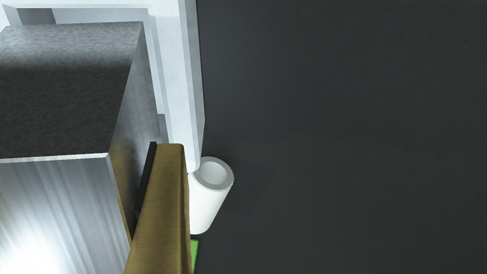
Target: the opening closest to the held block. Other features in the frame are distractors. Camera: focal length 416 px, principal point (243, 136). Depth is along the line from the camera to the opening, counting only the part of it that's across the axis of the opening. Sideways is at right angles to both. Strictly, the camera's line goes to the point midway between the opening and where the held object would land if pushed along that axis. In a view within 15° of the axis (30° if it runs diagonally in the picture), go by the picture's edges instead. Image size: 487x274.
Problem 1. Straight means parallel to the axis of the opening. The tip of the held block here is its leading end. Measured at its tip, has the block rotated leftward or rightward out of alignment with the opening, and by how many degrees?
Leftward, 3°
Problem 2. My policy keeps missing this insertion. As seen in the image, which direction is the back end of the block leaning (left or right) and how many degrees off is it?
Right, 3 degrees
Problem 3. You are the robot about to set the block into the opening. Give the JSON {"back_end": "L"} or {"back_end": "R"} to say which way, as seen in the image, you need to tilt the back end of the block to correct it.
{"back_end": "L"}
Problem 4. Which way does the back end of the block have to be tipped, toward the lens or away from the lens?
Away from the lens
